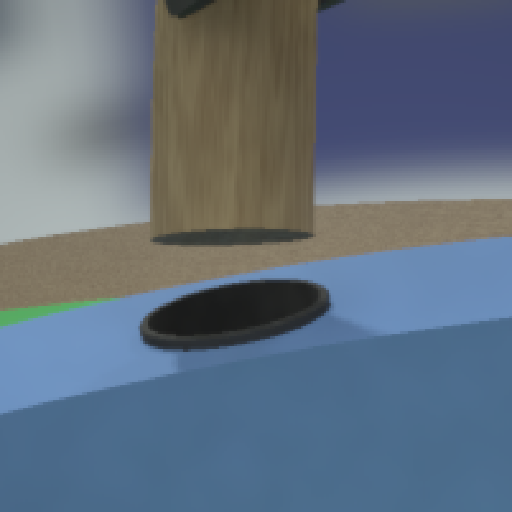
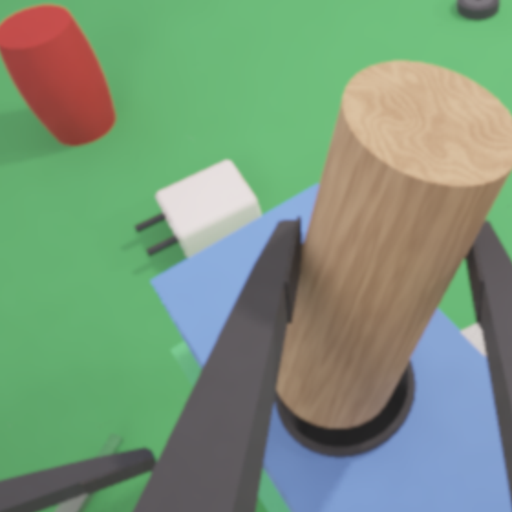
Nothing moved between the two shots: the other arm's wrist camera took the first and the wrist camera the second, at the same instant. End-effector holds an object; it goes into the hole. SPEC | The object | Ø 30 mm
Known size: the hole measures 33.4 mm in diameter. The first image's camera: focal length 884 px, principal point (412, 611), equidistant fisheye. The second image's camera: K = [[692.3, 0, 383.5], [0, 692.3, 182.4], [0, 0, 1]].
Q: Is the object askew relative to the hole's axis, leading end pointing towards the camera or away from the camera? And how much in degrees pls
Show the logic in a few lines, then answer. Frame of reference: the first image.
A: If it were straight, the object would be seen about 79° from end-on
It's seen about 96° from end-on
Its top leans 96 - 79 = 17° away from the camera, so its leading end points towards the camera
Final answer: towards, 17°
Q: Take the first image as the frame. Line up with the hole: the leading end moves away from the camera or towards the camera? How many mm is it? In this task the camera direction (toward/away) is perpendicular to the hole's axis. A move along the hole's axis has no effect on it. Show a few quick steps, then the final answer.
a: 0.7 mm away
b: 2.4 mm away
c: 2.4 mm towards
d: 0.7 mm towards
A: The first image: leading end at (232, 237), hole at (233, 305)
The second image: leading end at (333, 368), hole at (344, 382)
Let g be the gap along the axis, d the offset away from the first image's camera, and s the offset to the right in the first image
s ≈ 1.9 mm
In the first image it looks 12.6 mm out along the axis: 0.96 g + 0.26 d = 12.6
In the second image it looks -1.6 mm across the axis (right is positive): 0.94 d + 0.35 s = -1.6
Solving: g = 13.8 mm, d = -2.4 mm
Final answer: b
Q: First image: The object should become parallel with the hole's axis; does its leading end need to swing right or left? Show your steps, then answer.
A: Leading end at (232, 237)
30 mm back along its center line: (234, 82)
If it were straight, that would be at (209, 78)
The difference has a component of 25.5 px right
At about 5.63 px/mm, that's 25.5 / 5.63 = 4.5 mm
Its top leans asin(4.5 / 30) = 9° that way, so its leading end points left
Final answer: right
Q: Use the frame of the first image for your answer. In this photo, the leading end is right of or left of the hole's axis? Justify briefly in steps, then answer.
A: Leading end at (232, 237), hole at (233, 305)
Gap along the axis ≈ 13.7 mm
Pushed straight in, it lands at (243, 307)
Its miss has a component of 9.8 px right
Scale that way ≈ 5.3 px/mm
Offset = 9.8 / 5.3 = 1.8 mm
Final answer: right
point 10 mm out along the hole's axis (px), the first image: (225, 255)
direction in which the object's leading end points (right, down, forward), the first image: [-0.01, 0.95, 0.32]
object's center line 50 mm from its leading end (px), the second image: (386, 237)
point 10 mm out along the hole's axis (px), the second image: (339, 364)
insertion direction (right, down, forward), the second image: [0.07, 0.67, 0.74]
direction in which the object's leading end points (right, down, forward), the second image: [-0.25, 0.69, 0.68]
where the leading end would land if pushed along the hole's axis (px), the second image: (340, 393)
